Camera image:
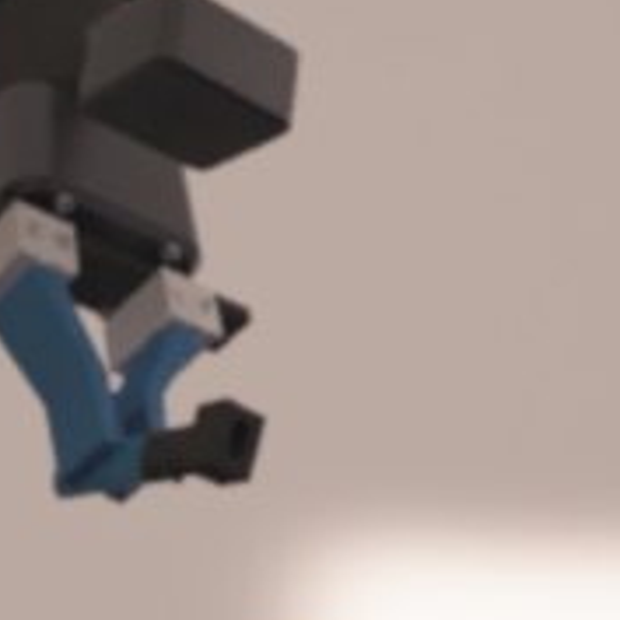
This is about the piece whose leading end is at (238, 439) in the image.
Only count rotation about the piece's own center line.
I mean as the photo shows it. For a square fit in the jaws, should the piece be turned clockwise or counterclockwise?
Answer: counterclockwise
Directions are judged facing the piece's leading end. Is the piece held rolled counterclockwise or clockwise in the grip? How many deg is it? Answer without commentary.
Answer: clockwise, 6.6°
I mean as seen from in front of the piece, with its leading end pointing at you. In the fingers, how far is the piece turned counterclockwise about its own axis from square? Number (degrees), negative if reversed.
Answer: -6.6
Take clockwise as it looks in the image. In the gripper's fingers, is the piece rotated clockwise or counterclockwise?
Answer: clockwise
